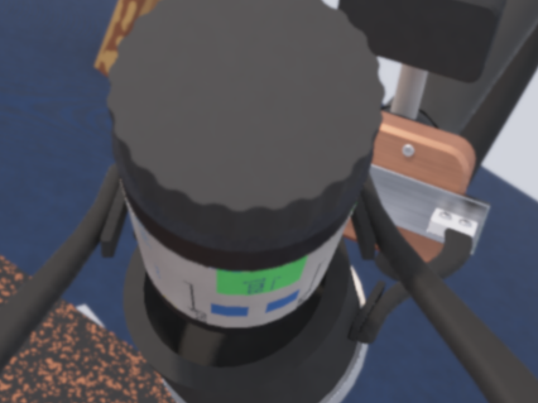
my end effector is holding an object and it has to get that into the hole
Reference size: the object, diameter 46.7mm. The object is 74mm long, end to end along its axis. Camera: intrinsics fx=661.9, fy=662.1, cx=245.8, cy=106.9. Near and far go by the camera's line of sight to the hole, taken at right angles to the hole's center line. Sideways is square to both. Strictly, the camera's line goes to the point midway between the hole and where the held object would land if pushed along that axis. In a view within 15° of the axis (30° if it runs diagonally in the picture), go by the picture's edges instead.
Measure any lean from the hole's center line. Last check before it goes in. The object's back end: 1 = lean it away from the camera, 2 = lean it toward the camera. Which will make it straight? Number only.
1
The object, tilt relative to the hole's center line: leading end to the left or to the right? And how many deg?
Left, 10 degrees
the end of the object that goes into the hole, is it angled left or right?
left
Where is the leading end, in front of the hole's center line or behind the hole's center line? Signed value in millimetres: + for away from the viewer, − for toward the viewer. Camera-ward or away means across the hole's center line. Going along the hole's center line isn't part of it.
+0.5
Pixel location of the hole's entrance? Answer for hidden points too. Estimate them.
[232, 272]
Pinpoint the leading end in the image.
[235, 241]
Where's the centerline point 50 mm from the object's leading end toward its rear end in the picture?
[242, 150]
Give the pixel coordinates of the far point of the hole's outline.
[199, 205]
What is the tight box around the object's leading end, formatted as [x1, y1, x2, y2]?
[151, 166, 318, 327]
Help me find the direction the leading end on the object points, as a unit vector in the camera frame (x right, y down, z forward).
[-0.04, 0.52, 0.85]
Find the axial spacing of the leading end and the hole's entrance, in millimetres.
11.5 mm
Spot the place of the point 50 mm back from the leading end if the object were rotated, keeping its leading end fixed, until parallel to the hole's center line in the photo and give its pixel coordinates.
[174, 116]
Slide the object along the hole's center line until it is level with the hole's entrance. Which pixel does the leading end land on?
[246, 263]
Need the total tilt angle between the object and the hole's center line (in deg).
19 degrees
